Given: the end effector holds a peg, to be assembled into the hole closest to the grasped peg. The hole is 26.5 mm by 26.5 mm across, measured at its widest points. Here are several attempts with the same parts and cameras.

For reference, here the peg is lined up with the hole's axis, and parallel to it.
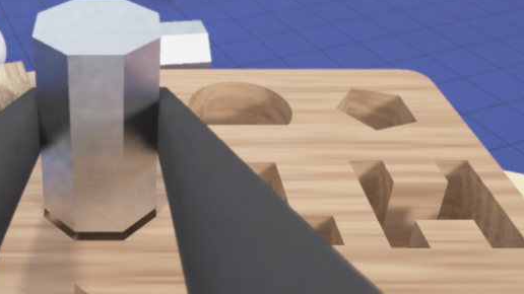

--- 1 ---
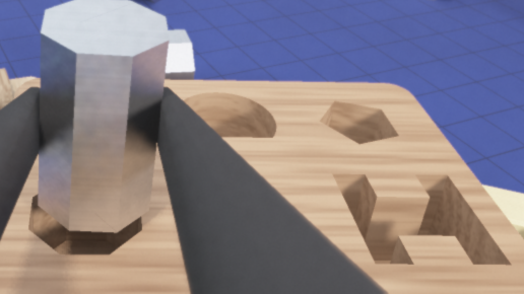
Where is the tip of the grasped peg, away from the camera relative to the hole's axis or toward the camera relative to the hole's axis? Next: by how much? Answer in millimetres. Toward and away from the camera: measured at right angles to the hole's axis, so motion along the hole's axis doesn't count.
2 mm away
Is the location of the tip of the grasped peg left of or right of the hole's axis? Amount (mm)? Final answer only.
2 mm right
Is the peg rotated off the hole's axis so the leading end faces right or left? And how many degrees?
2 degrees left
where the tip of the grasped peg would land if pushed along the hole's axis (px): (94, 206)

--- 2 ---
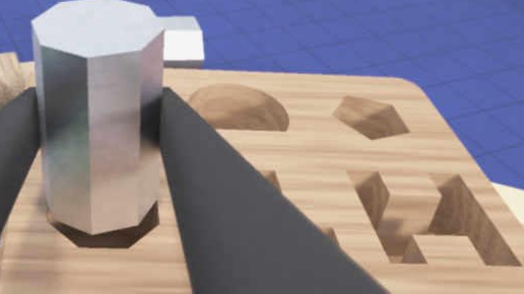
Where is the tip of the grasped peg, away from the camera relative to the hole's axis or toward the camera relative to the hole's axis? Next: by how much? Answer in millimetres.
2 mm away
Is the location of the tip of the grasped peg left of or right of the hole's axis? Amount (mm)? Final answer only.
1 mm left
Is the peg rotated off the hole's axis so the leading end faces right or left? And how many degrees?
4 degrees right
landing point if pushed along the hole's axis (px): (99, 200)

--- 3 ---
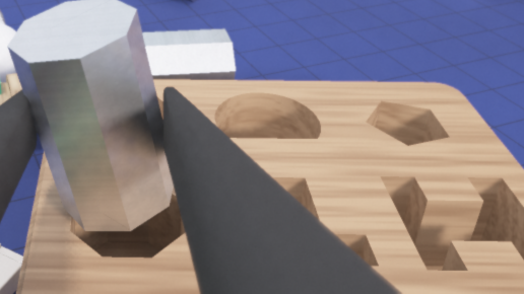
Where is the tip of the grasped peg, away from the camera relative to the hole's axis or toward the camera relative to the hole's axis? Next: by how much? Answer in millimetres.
4 mm away
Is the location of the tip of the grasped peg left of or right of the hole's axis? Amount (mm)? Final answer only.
2 mm left
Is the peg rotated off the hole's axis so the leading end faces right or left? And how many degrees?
13 degrees right
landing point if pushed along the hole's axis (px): (119, 204)
